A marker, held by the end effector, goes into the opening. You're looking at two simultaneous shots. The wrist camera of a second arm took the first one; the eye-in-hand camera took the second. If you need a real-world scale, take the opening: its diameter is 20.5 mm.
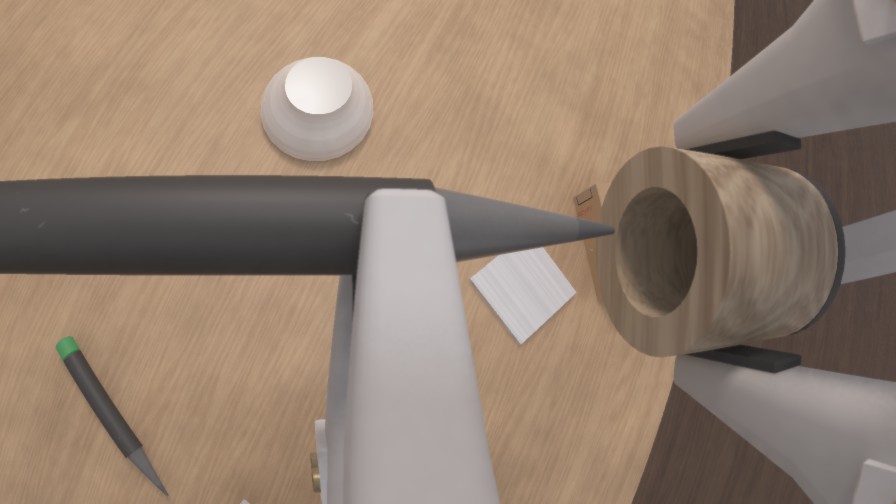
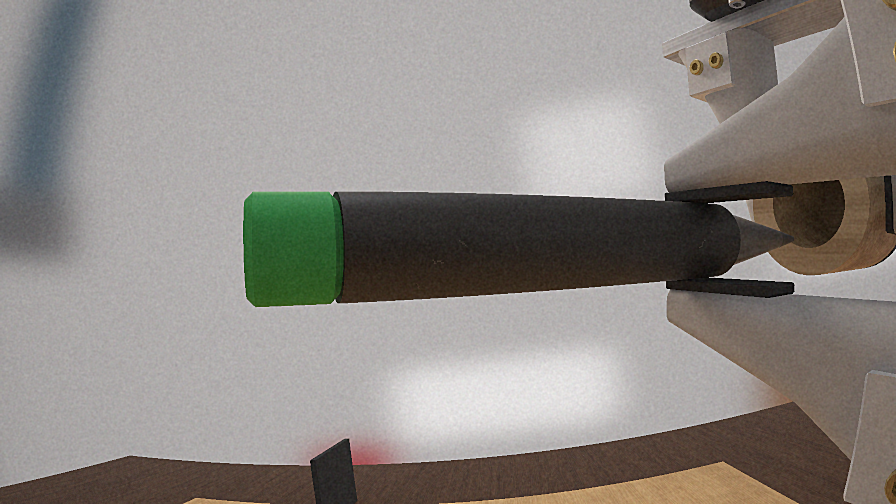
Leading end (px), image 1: x=612, y=230
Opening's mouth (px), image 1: x=652, y=251
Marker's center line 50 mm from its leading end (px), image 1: x=303, y=225
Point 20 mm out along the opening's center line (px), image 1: x=542, y=251
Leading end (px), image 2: x=791, y=239
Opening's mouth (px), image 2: x=807, y=203
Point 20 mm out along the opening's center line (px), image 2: x=765, y=199
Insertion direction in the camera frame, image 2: [0.93, -0.02, 0.36]
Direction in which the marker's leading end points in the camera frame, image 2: [0.93, -0.02, 0.36]
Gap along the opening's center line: 2.1 mm
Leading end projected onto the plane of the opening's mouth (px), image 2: x=795, y=238
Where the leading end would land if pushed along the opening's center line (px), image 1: x=622, y=230
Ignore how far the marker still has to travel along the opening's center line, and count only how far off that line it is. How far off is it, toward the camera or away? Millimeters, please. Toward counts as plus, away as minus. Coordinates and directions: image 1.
-8.2 mm
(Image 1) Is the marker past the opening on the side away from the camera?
Yes
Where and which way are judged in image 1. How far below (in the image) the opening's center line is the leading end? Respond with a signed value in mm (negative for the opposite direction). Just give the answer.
-3.4
